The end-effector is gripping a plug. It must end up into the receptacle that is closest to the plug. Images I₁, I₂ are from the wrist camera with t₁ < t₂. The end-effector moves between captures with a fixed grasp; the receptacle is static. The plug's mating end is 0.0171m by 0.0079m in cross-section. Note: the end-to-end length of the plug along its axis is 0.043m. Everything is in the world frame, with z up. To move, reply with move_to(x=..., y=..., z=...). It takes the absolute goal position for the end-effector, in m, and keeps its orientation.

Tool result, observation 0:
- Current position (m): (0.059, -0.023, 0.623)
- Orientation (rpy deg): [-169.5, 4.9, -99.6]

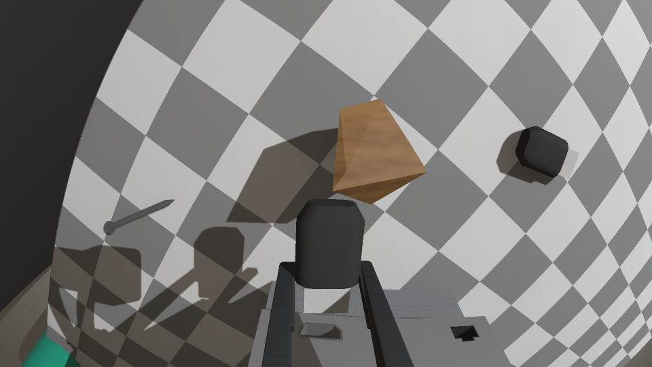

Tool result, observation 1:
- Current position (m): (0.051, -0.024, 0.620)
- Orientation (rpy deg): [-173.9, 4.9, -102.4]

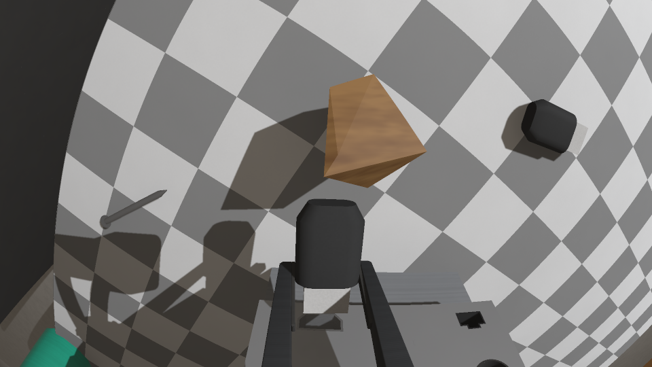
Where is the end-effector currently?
(0.051, -0.024, 0.620)
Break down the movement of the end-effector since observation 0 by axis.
(-0.008, -0.001, -0.003)
